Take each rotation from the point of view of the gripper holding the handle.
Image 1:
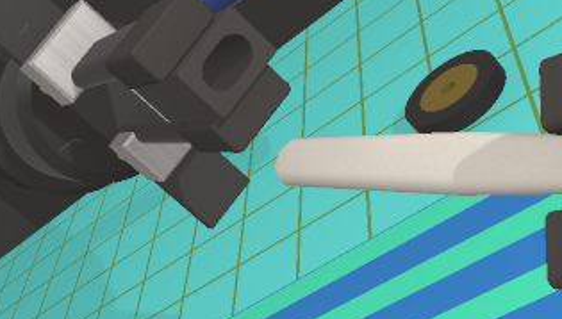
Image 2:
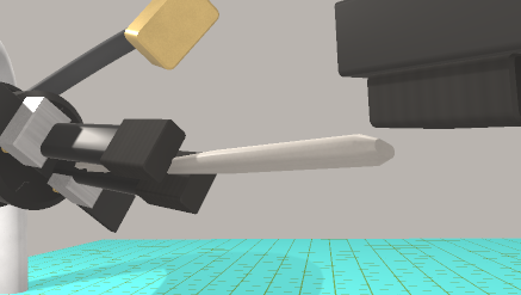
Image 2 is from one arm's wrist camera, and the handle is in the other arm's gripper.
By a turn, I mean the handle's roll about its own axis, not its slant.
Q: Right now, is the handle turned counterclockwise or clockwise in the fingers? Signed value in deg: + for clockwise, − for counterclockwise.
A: 11.7
